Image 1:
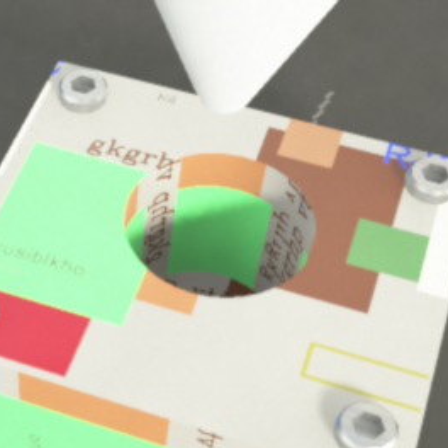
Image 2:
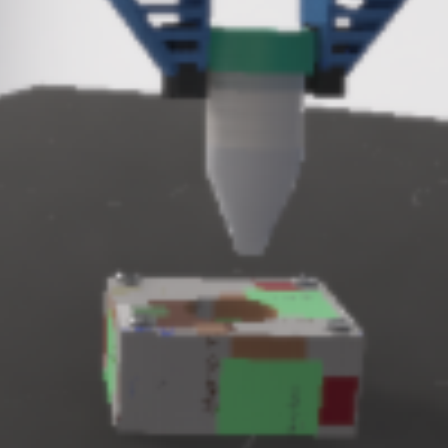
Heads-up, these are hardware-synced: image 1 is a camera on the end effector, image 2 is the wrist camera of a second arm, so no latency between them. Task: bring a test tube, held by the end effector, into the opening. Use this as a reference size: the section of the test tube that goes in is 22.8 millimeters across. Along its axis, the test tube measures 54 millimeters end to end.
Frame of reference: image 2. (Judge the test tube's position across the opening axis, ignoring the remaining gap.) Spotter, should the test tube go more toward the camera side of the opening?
No
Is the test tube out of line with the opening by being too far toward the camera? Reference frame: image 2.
Yes
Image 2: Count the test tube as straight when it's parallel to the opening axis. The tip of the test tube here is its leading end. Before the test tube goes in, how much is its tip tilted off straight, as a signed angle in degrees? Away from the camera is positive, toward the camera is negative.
-3°
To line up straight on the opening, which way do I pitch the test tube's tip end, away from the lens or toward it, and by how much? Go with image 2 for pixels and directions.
Away from the lens, 3°
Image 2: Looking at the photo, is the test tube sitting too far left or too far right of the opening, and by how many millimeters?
Too far right, 3.6 mm
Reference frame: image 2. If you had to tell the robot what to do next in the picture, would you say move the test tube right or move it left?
I'd say move it left.
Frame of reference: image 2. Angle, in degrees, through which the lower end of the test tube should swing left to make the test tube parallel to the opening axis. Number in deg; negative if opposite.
1
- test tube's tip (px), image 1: (223, 94)
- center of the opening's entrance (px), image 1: (219, 222)
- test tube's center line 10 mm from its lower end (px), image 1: (234, 24)
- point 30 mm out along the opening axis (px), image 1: (256, 18)
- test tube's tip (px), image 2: (249, 253)
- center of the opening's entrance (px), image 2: (231, 309)
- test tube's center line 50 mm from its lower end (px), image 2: (257, 44)
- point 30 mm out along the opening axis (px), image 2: (238, 189)
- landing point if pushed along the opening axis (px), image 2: (245, 315)
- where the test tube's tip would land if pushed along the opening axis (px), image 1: (208, 189)
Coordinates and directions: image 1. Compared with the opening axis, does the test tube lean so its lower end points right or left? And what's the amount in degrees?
0°
